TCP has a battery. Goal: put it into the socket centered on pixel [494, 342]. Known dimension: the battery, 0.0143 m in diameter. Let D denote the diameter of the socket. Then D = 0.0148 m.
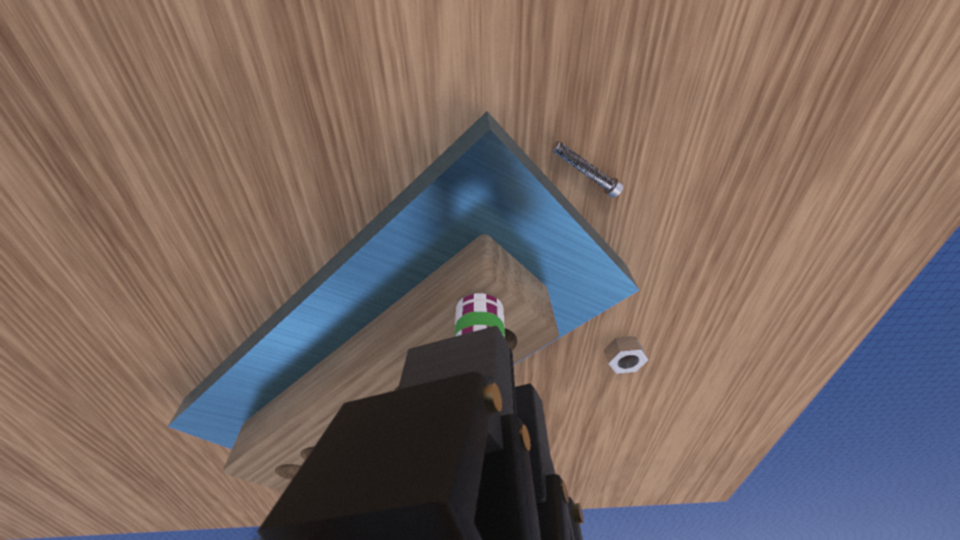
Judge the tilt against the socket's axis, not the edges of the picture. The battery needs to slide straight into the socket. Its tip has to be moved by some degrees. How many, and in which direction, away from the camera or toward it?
3 degrees, away from the camera.
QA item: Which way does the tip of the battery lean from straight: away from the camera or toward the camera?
The tip leans 3° toward the camera.
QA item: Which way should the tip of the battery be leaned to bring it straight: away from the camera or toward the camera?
The tip should be leaned 3° away from the camera.
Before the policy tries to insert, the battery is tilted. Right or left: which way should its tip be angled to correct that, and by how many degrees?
Left, 3 degrees
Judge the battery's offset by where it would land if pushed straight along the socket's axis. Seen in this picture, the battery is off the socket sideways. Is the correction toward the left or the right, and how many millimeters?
Toward the right, 4 mm
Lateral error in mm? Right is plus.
-4 mm
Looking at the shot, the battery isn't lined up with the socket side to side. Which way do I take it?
Right
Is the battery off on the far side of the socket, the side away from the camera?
No
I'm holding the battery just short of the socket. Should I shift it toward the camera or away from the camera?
I should shift it away from the camera.
